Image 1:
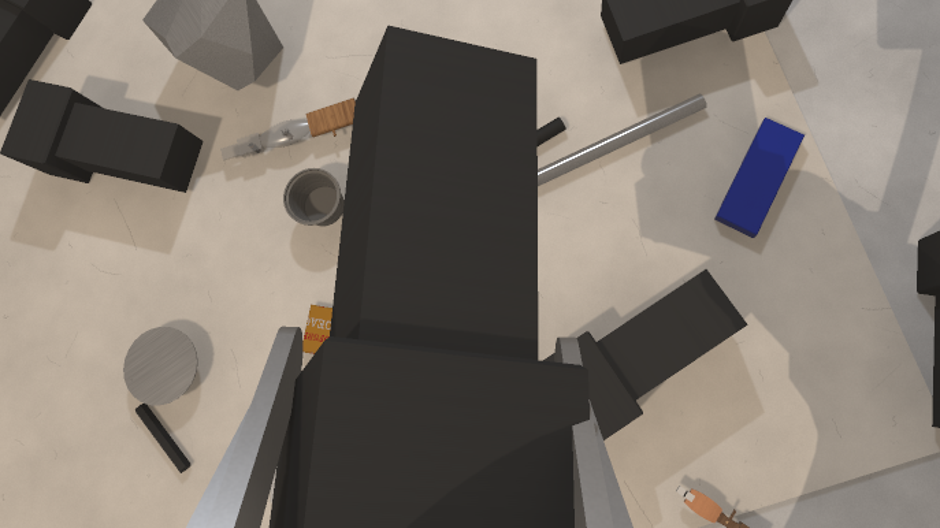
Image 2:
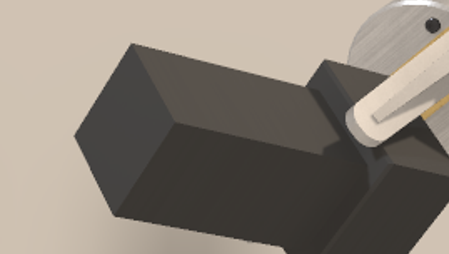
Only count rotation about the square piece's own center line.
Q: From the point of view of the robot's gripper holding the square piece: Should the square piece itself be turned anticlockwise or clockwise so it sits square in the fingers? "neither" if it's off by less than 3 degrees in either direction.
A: Anticlockwise

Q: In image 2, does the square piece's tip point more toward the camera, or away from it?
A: Toward

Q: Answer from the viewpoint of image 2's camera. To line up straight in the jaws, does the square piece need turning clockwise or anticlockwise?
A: Clockwise

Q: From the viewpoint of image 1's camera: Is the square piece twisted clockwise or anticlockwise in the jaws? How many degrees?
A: Clockwise, 17 degrees

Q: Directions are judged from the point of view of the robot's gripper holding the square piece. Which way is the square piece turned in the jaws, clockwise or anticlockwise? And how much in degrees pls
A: Clockwise, 17 degrees
